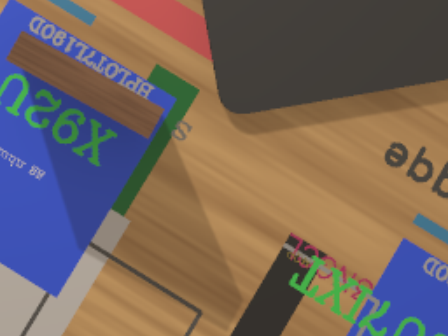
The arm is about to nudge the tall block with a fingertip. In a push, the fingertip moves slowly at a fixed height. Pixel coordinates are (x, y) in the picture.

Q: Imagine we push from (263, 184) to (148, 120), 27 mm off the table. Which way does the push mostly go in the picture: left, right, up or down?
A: left

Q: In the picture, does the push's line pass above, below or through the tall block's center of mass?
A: Through it

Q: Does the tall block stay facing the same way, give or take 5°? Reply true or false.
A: true
